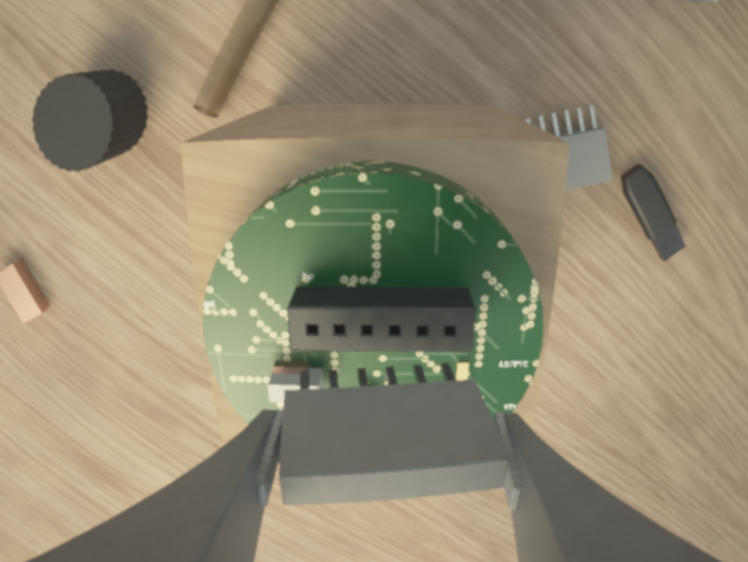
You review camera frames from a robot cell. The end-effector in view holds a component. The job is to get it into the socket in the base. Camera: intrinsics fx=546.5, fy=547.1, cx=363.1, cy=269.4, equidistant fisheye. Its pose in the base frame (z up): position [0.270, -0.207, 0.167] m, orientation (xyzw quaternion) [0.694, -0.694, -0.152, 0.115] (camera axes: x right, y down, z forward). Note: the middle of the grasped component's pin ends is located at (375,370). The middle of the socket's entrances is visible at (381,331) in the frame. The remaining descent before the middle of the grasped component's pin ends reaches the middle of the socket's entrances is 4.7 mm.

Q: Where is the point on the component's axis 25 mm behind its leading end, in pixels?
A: (392,464)
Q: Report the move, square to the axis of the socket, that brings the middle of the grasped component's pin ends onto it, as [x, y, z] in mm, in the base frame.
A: [5.7, -0.9, 0.0]
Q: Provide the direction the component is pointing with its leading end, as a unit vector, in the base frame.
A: [0.01, 0.13, -0.99]
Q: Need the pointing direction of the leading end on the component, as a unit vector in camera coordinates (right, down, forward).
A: [-0.08, -0.38, 0.92]
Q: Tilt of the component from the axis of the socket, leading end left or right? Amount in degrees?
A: left, 8°
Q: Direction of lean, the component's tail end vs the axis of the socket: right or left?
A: right
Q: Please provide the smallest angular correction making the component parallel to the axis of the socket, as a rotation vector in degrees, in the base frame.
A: [-8, 0, 0]
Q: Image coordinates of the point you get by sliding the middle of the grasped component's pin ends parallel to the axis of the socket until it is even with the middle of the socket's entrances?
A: (376,357)
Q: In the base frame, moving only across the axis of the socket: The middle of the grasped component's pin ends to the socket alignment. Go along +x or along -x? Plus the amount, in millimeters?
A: +x, 6 mm
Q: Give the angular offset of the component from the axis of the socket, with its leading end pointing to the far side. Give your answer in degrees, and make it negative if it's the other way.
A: 0
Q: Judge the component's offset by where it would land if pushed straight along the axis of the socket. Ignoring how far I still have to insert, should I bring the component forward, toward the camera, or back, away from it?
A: I should bring it forward.
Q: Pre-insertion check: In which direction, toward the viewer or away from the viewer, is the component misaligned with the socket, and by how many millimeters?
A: Away from the viewer, 6 mm
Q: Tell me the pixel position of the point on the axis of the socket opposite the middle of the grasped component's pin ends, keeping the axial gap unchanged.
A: (380,343)
